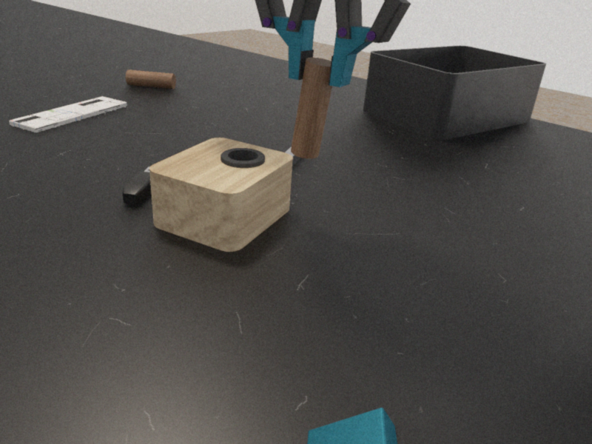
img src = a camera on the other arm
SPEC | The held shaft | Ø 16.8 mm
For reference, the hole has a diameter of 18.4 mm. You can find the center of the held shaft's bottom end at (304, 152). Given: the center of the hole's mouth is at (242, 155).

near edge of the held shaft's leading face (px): (305, 158)
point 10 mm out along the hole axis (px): (243, 139)
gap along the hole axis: 6.5 mm
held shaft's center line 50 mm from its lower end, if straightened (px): (311, 66)
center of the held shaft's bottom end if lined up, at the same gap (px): (243, 145)
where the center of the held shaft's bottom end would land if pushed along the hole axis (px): (303, 162)
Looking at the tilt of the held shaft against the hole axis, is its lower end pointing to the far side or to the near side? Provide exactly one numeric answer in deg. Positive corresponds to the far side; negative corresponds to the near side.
+3
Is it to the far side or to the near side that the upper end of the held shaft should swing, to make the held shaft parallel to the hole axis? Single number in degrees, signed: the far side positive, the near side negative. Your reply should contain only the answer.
+3
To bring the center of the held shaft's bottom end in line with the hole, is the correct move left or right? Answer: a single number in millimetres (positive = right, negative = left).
-36.8
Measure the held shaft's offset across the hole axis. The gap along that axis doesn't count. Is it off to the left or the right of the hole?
right
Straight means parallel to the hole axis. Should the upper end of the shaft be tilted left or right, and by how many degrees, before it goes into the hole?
Left, 6 degrees
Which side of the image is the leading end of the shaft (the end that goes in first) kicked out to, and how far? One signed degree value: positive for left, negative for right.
6°
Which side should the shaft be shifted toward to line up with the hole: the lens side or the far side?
the far side
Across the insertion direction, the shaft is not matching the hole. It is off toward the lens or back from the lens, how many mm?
Toward the lens, 7.1 mm.
